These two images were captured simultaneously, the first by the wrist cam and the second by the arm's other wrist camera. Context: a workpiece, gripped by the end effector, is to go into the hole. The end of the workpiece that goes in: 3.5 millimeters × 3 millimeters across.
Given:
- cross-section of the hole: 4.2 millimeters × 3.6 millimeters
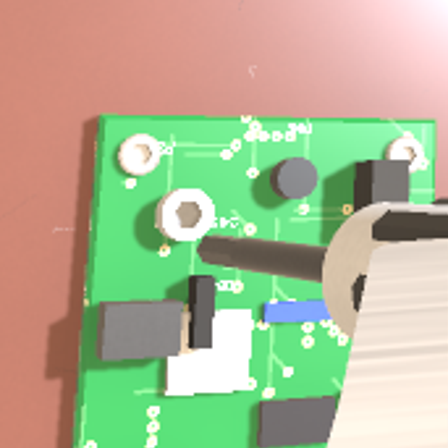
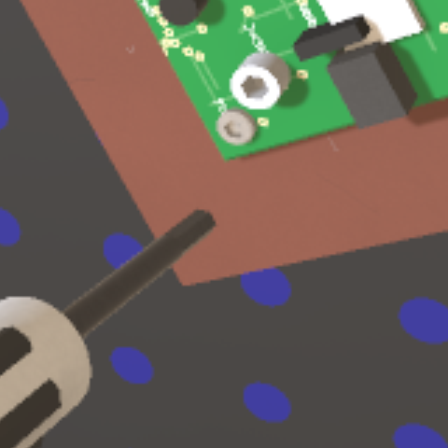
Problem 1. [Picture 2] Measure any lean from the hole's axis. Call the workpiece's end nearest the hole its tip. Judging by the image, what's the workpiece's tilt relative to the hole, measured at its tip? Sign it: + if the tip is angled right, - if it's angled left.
8°
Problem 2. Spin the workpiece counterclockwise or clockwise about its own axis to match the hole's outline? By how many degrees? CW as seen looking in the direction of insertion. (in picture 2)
Clockwise, 3°
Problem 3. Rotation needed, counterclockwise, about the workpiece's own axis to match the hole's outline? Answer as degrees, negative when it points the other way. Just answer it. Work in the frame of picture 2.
-3
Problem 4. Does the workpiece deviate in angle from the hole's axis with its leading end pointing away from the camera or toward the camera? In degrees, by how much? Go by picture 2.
Away, 7°
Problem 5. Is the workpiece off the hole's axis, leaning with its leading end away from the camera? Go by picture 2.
Yes
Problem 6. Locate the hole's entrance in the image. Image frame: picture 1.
(188, 214)
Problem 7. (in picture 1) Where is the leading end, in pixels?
(209, 248)
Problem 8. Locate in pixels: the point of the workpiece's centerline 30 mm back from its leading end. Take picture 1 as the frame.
(329, 265)
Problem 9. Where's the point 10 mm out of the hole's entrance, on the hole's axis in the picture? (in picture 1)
(202, 215)
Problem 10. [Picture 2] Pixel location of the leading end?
(203, 221)
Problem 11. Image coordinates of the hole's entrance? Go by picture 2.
(254, 87)
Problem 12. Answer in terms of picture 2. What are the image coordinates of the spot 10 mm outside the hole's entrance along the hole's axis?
(231, 118)
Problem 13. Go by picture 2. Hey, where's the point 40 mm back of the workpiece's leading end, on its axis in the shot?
(40, 350)
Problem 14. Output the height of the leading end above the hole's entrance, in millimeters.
33.9 mm
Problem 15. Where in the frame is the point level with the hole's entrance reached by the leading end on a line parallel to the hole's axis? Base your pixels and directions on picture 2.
(287, 104)
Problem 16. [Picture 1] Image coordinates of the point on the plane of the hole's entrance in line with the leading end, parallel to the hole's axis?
(157, 239)
